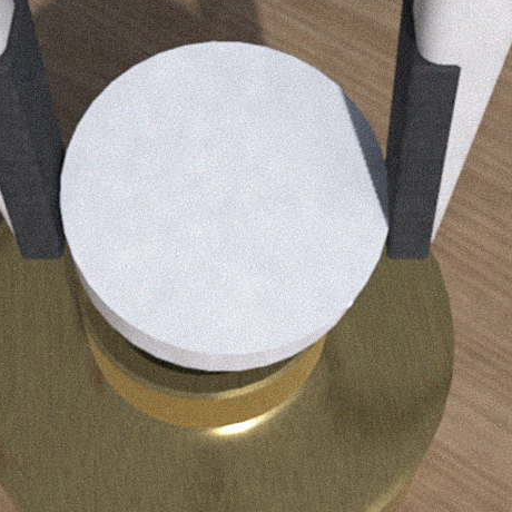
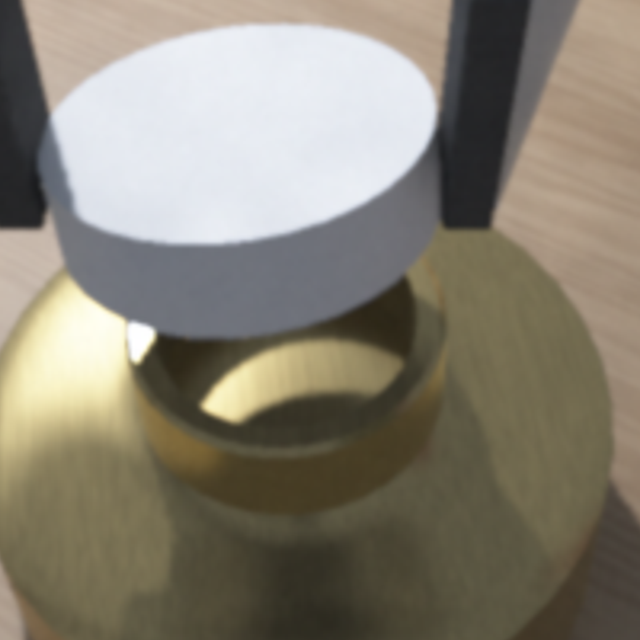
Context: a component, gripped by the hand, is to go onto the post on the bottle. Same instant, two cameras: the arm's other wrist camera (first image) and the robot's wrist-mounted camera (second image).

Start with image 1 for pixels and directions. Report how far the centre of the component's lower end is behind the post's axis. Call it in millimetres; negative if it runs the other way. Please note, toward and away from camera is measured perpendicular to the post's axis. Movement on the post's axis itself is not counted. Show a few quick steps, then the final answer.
Image 1: lower end at (223,219), post at (206,276)
Image 2: lower end at (251,212), post at (284,314)
Let g be the gap along the axis, d the offset away from image 1's camera, and s the offset to the right in image 1
s ≈ 2.8 mm
In image 1 it looks 8.1 mm out along the axis: 0.44 g + 0.9 d - 0.02 s = 8.1
In image 2 it looks 12.0 mm out along the axis: 0.62 g - 0.78 d + 0.02 s = 12.0
Solving: g = 19.0 mm, d = -0.2 mm
Answer: -0.2
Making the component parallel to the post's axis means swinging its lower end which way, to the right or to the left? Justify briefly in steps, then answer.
Lower end at (223,219)
10 mm back along its center line: (227,196)
If it were straight, that would be at (222,183)
The difference has a component of 3.8 px to the right
At about 7.41 px/mm, that's 3.8 / 7.41 = 0.5 mm
Its upper end leans asin(0.5 / 10) = 3° that way, so its lower end points to the left
Answer: right
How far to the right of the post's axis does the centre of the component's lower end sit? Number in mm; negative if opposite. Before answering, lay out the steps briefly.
Lower end at (223,219), post at (206,276)
Gap along the axis ≈ 18.9 mm
Pushed straight on, it lands at (224,277)
Its miss has a component of 17.8 px to the right
Scale that way ≈ 6.36 px/mm
Offset = 17.8 / 6.36 = 2.8 mm
Answer: +2.8
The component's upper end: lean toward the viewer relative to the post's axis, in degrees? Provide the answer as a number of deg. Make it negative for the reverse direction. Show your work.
Lower end at (223,219)
10 mm back along its center line: (227,196)
If it were straight, that would be at (222,183)
The difference has a component of 12.9 px toward the viewer
At about 6.37 px/mm, that's 12.9 / 6.37 = 2.0 mm
Its upper end leans asin(2.0 / 10) = 12° that way, so its lower end points away from the viewer
Answer: +12
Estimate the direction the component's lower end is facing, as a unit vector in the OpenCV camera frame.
[-0.10, 0.32, 0.94]
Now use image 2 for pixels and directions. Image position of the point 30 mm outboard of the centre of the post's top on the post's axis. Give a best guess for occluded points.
(268,144)
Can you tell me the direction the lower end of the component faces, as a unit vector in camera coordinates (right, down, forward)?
[0.10, 0.83, 0.55]
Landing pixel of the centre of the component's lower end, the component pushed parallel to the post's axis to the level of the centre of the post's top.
(262,314)
